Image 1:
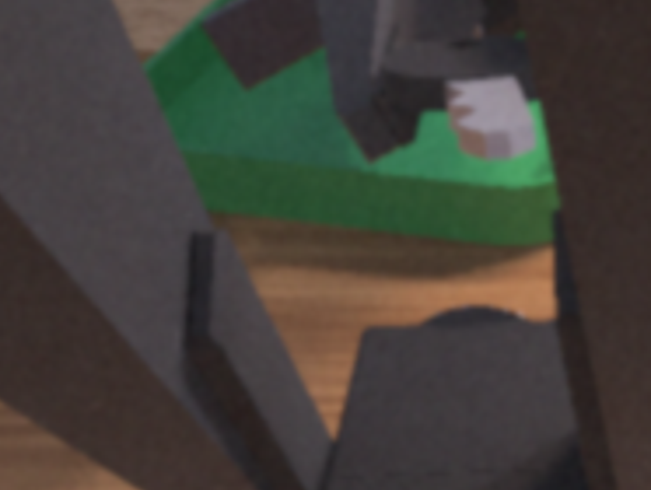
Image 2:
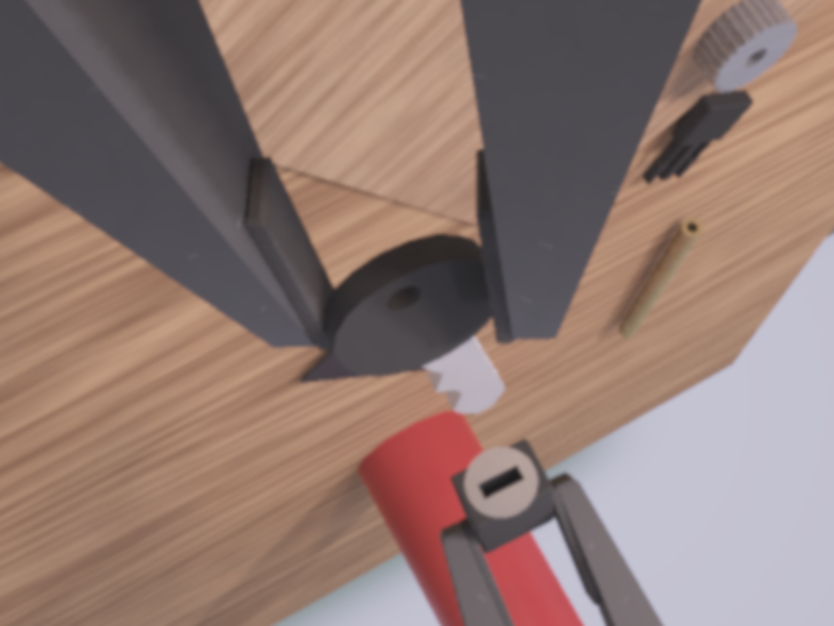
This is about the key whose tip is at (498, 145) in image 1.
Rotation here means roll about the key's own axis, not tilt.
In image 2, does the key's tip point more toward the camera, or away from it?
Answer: Away
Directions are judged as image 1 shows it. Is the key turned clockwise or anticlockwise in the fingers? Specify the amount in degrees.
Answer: 26° clockwise
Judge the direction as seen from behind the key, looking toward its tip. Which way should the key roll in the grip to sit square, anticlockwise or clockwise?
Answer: Clockwise
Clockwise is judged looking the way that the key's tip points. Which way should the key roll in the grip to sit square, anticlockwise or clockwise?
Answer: Clockwise
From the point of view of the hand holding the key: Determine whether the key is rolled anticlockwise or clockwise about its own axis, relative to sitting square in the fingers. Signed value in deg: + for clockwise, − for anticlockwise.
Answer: -26
